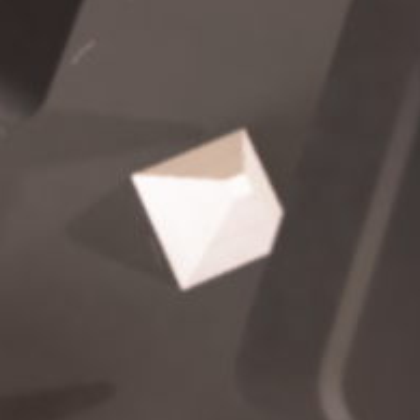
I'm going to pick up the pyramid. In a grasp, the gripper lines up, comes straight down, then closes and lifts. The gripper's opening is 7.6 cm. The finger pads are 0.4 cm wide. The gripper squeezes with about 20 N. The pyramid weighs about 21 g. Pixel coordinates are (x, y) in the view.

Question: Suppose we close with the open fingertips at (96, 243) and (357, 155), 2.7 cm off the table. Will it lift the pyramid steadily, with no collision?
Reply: Yes
